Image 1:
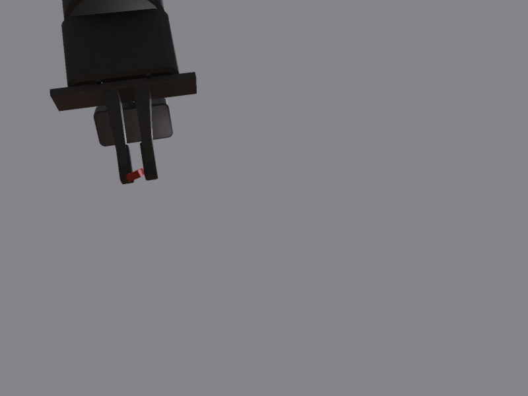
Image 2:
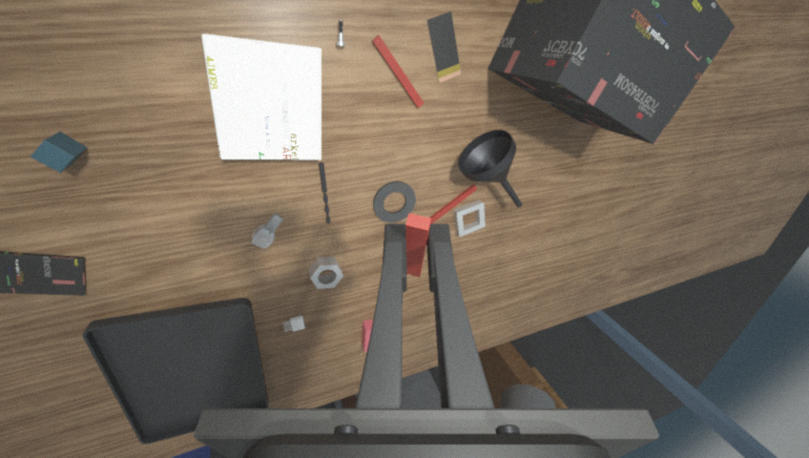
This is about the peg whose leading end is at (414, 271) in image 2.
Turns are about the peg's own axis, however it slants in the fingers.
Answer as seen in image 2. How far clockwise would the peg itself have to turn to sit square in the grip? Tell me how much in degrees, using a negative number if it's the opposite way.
-14

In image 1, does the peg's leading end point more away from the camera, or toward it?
Toward

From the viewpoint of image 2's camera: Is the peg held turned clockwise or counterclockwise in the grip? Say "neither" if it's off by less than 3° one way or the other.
Clockwise

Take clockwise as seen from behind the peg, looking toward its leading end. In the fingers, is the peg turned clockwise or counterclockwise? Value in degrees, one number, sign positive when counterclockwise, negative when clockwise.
-14
